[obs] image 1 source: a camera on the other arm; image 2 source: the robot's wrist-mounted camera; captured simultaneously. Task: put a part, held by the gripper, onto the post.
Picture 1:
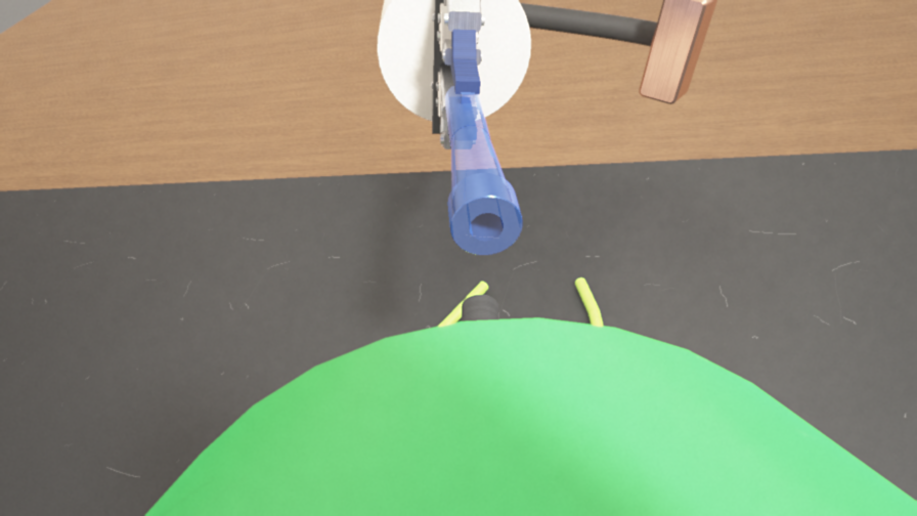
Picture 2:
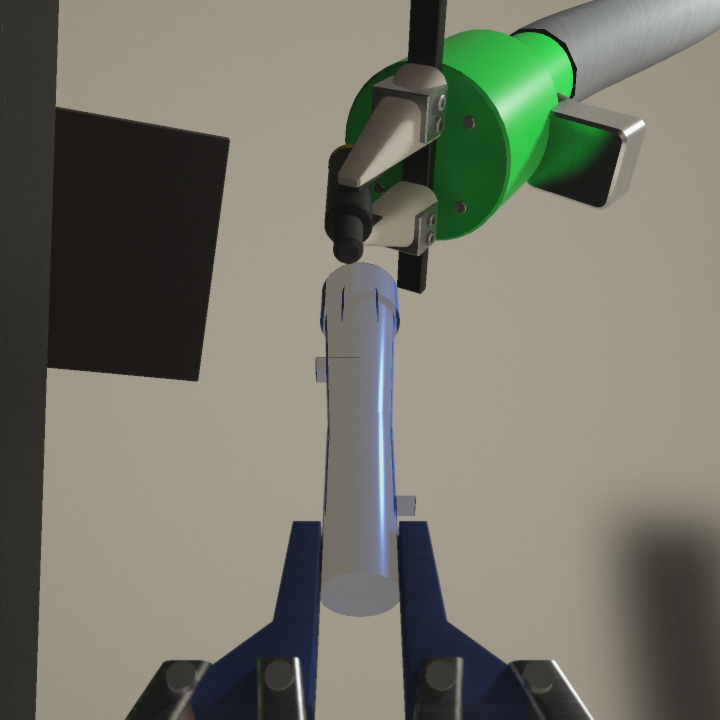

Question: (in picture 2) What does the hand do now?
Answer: Tilt the part's back end 5 deg toward the camera, pivoting on its leading end. Shift the part 3.5 mm left and 2.1 mm away from the camera. Then push it straight on.
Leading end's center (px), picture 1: (486, 227)
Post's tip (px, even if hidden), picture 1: (479, 303)
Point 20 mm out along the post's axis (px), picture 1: (478, 254)
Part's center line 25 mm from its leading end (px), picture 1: (478, 182)
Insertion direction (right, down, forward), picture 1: [-0.02, 0.63, -0.78]
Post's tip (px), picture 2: (348, 252)
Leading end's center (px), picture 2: (360, 293)
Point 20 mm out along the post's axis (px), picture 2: (347, 285)
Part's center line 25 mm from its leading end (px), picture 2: (360, 352)
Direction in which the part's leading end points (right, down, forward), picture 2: [0.00, -0.65, 0.76]
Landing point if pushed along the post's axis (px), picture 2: (359, 246)
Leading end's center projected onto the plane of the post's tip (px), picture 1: (489, 294)
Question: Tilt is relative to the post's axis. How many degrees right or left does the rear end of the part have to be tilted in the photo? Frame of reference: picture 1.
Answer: 5° right.
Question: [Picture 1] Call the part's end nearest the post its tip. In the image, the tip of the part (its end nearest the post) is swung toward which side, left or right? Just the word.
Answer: right
